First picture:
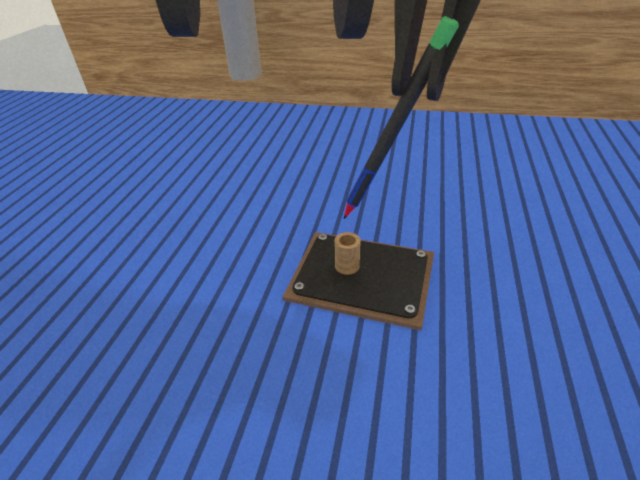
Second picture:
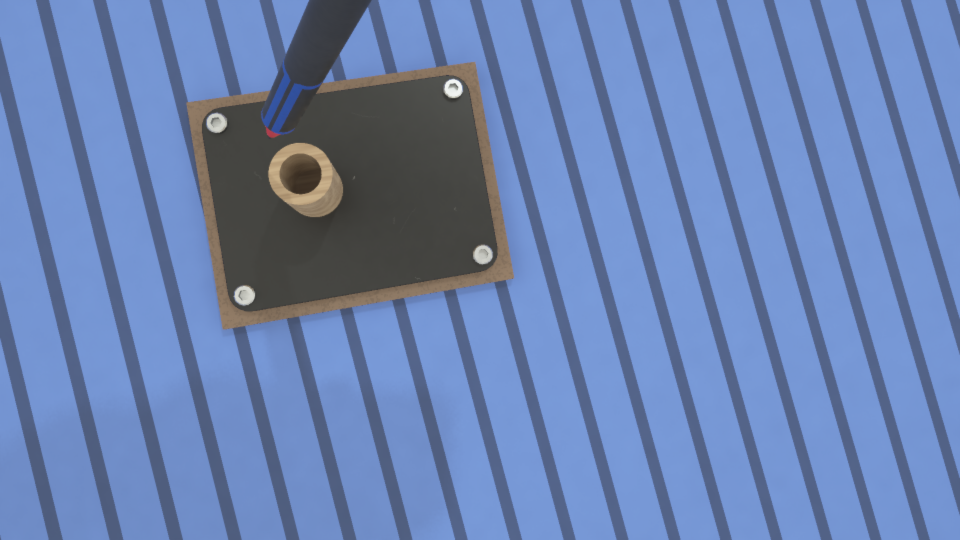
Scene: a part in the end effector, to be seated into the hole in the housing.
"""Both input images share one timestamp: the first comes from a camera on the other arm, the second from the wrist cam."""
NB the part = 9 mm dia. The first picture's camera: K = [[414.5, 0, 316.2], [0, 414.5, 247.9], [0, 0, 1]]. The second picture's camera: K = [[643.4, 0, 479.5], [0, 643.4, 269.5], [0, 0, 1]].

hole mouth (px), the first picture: (347, 240)
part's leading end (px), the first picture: (343, 218)
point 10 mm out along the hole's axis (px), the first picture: (347, 229)
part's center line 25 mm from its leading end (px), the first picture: (358, 192)
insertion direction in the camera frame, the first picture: [0.04, 0.76, 0.65]
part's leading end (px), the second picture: (269, 137)
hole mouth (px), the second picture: (300, 173)
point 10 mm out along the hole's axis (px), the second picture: (293, 166)
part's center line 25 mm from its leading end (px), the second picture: (286, 103)
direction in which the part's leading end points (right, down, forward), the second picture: [-0.45, 0.14, 0.88]
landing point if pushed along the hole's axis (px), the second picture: (279, 148)
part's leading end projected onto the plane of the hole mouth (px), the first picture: (343, 232)
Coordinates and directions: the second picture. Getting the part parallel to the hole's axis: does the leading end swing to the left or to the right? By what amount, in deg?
right, 22 deg
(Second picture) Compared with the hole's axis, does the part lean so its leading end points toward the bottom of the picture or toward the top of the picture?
down
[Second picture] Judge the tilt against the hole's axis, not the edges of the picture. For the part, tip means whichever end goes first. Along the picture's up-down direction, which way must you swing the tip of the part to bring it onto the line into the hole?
Upward
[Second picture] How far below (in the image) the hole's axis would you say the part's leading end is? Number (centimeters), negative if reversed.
-0.7
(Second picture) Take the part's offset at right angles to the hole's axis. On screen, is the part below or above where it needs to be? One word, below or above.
above
